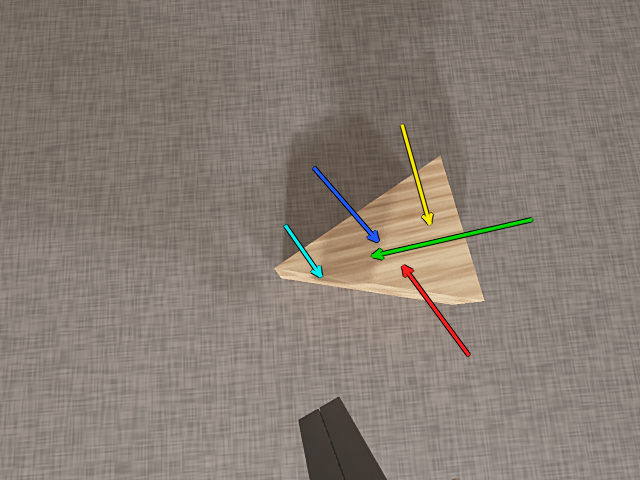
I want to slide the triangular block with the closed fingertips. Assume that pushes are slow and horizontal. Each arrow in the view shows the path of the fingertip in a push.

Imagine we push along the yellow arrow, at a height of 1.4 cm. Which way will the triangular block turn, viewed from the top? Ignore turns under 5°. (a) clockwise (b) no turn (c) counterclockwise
a
